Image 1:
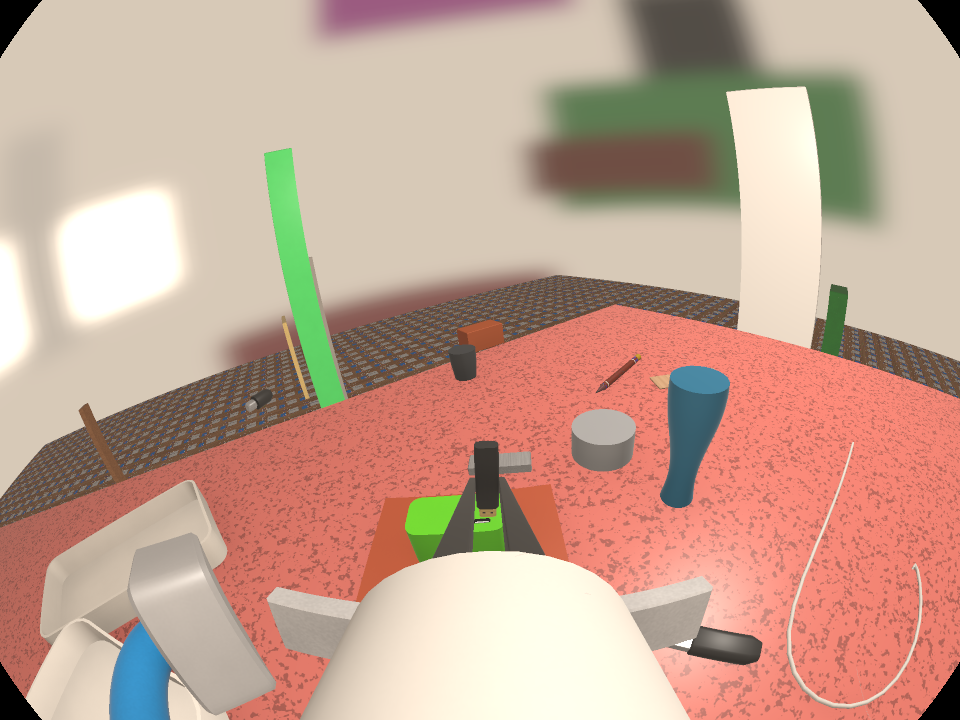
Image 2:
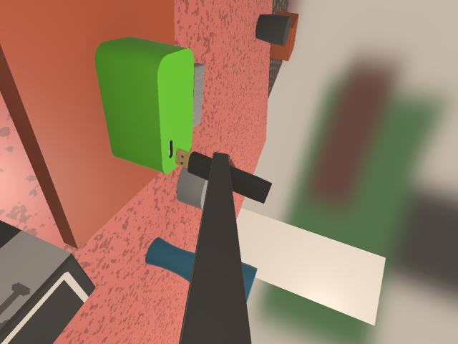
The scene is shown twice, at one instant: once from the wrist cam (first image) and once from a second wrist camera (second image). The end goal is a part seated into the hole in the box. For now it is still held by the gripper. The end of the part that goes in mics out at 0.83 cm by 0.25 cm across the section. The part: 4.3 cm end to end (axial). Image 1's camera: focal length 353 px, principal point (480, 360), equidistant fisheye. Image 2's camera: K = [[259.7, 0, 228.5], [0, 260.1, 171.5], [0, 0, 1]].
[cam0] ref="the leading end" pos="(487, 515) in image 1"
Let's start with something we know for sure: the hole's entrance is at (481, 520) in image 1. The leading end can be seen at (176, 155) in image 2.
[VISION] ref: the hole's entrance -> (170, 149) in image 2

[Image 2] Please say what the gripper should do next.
Swing the part's rear end 5° toward the top of the picture and 3° toward the viewer, pivoting on its leading end. Shift the part 0.0019 m toward the top of the picture and 0.0030 m toward the viewer. Then slide it straight in.
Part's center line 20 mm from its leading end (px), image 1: (487, 485)
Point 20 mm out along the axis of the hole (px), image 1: (476, 492)
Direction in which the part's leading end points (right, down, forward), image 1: [0.03, 0.93, 0.38]
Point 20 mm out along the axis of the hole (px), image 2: (212, 162)
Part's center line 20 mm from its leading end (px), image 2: (217, 172)
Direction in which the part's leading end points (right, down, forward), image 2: [-0.91, -0.37, 0.17]
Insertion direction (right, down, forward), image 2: [-0.93, -0.29, 0.23]
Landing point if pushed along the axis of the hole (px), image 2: (172, 154)
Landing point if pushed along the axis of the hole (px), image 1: (488, 518)
